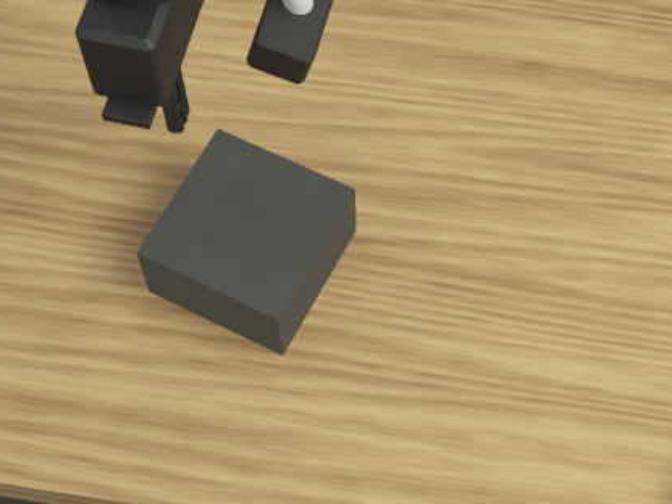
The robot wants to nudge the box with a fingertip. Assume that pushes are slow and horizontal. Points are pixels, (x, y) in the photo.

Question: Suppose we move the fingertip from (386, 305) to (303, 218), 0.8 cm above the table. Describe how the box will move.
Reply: It slides, and turns counterclockwise by about 25° (seen from above).
